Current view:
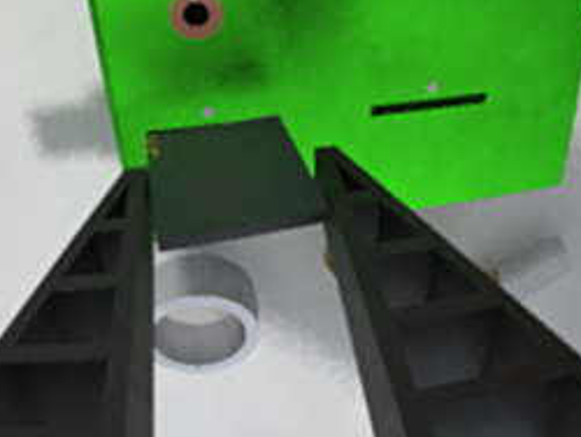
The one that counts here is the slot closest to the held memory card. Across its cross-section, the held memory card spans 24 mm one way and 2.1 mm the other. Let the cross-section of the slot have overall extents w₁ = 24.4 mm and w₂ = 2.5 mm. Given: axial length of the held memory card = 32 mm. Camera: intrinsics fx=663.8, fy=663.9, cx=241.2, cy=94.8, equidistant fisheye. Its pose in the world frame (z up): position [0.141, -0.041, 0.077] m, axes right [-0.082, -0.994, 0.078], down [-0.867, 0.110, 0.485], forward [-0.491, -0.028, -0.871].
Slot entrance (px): [210, 129]
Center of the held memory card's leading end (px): [212, 129]
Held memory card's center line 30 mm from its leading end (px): [242, 224]
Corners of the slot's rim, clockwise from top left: [146, 131], [273, 117], [274, 128], [148, 142]
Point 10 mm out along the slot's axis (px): [212, 159]
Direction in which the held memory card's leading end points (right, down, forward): [-0.18, -0.39, 0.91]
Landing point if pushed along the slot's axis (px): [211, 107]
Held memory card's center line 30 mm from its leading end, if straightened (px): [221, 243]
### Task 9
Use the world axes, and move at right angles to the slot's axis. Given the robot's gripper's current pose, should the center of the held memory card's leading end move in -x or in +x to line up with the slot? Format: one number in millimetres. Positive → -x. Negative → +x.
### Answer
4.9
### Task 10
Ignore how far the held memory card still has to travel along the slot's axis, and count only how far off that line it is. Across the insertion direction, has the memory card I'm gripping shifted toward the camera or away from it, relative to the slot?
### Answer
It has shifted toward the camera.
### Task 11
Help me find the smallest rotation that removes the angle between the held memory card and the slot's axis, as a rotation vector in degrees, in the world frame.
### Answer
[-6, -5, 0]
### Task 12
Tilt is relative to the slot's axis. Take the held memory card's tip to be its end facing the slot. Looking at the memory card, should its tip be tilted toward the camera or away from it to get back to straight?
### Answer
toward
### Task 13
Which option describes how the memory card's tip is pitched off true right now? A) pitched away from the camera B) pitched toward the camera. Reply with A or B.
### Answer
A
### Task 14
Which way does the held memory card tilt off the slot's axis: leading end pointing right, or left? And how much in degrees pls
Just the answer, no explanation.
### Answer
Left, 6°
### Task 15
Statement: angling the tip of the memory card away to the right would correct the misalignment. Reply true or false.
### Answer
true
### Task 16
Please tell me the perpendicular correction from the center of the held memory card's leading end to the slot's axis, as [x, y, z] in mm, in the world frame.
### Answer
[-4.9, 0.6, 0.0]
